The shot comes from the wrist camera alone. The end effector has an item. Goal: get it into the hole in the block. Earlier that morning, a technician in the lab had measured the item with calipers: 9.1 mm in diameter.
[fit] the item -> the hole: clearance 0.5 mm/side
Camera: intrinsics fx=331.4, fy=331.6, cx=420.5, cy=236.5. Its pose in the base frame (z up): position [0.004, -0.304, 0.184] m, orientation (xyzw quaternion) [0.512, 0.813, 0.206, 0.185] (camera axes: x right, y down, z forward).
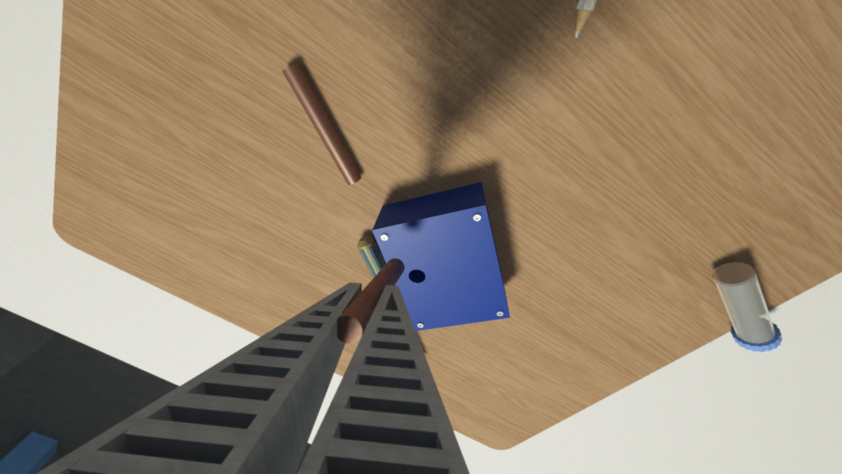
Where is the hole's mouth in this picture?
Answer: [417, 276]
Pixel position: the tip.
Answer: [395, 267]
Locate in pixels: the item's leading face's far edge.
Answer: [393, 275]
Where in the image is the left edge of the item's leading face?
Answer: [386, 265]
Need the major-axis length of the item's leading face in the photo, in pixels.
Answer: 18
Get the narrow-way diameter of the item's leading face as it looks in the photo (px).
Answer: 17
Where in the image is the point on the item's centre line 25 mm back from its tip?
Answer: [382, 284]
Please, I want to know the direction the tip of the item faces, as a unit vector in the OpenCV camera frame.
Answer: [0.15, -0.20, 0.97]
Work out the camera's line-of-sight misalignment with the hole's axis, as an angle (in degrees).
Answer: 39
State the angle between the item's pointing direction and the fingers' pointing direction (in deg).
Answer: 10
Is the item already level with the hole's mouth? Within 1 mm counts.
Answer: No
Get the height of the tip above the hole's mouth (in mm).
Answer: 24
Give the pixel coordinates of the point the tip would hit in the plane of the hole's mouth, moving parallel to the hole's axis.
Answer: [402, 241]
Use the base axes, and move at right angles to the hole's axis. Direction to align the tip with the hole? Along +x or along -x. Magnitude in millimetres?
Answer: 19 mm +x
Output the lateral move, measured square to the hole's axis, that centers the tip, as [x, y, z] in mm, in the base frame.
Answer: [18.7, 17.3, 0.0]
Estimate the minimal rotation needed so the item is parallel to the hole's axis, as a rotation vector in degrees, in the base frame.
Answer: [-11, 17, 0]
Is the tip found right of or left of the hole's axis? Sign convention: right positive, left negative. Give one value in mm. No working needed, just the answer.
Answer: -12
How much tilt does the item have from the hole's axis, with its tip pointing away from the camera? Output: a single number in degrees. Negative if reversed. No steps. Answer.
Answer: 19
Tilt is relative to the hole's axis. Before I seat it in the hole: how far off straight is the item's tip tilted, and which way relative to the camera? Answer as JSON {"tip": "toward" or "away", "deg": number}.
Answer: {"tip": "away", "deg": 19}
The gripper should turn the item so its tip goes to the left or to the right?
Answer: So the tip goes to the left.
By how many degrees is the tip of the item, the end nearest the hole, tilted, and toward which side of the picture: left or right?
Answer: 7° to the right
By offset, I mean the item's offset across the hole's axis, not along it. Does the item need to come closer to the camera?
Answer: No.
